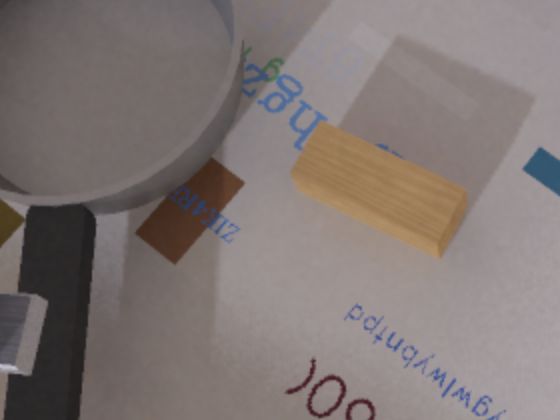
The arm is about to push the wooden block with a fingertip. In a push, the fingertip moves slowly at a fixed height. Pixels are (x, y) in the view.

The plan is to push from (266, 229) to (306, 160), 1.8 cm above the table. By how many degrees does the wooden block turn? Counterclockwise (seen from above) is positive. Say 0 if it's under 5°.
-24
